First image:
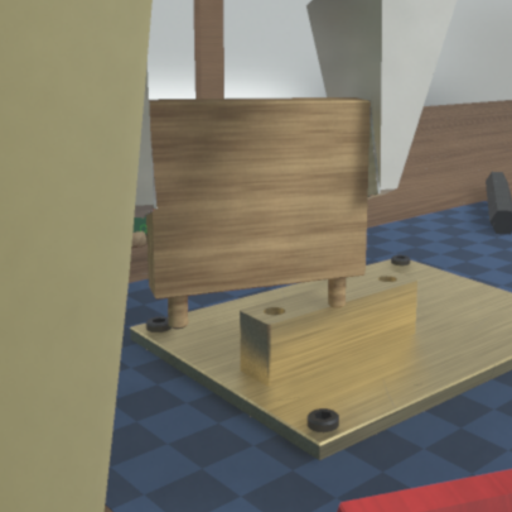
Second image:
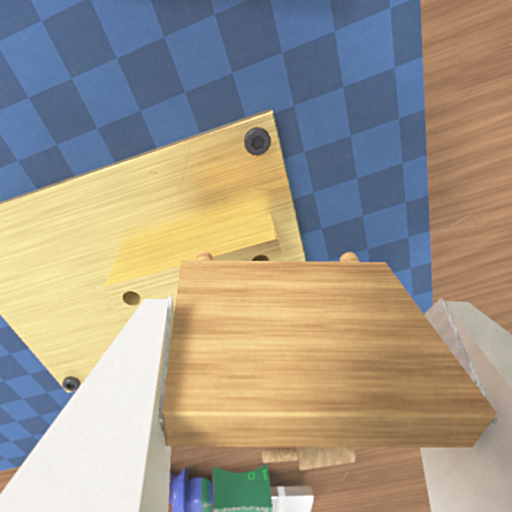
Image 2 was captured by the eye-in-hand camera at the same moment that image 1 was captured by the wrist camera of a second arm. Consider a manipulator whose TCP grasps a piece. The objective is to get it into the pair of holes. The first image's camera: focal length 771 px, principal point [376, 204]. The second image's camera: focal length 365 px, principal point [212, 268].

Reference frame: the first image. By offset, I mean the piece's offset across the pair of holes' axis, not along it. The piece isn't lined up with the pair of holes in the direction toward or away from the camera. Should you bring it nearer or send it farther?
Farther

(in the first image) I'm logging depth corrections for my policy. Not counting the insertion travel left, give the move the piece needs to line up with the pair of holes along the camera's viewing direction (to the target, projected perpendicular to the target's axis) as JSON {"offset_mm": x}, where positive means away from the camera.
{"offset_mm": 14.8}

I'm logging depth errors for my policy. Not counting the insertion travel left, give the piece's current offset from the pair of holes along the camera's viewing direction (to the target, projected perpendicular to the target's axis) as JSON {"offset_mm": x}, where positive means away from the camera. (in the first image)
{"offset_mm": -14.8}

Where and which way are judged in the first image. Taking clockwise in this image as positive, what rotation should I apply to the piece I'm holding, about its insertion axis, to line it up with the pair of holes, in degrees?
-19°

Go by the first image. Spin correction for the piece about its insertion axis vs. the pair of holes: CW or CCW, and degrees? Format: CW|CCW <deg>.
CCW 19

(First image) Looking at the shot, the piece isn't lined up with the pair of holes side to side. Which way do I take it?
Right
